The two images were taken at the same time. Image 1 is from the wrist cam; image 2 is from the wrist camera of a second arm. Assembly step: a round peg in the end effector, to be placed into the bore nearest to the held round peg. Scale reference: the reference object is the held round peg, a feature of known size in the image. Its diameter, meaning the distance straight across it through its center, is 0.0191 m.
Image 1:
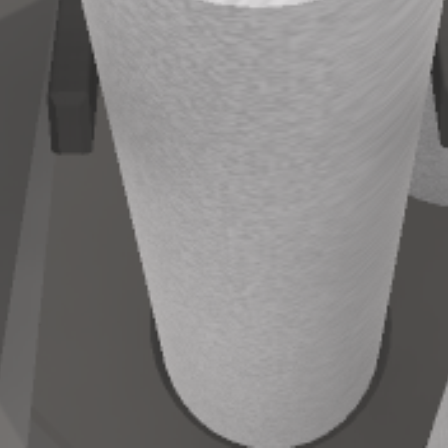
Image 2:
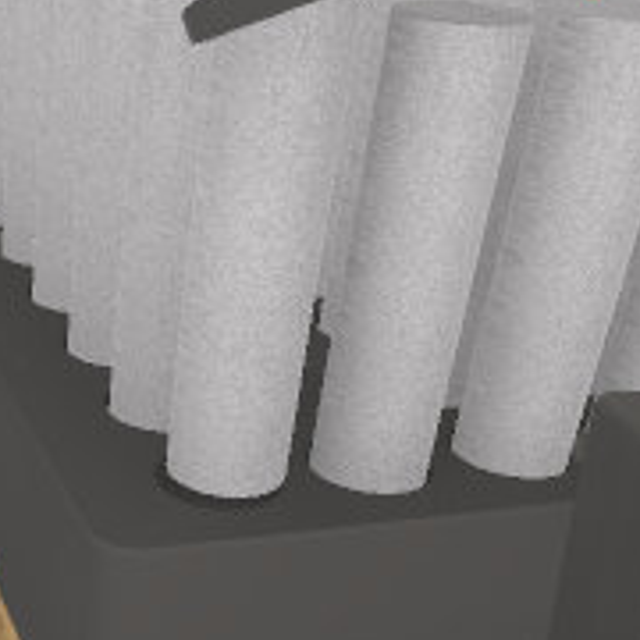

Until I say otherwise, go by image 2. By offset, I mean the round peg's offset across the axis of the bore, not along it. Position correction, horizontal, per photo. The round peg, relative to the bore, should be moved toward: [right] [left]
Left
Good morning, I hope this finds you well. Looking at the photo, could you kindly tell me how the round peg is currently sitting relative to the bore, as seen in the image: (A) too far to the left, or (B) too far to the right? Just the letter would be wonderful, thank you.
B
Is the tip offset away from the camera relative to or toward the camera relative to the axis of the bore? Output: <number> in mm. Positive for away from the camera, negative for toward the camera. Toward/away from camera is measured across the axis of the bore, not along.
-0.4
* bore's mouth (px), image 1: [270, 321]
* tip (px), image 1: [270, 328]
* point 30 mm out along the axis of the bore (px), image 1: [267, 230]
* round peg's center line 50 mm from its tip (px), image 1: [266, 153]
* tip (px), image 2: [225, 468]
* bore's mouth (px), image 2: [218, 476]
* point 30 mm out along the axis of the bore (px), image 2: [242, 299]
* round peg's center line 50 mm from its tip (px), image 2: [268, 149]
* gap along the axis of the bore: 2.0 mm
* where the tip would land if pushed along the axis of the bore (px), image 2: [223, 478]
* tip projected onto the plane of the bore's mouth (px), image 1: [270, 333]
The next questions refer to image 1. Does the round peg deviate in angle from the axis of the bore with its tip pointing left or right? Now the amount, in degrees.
0°
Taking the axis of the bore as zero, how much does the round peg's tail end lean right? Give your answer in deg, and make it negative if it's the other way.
0
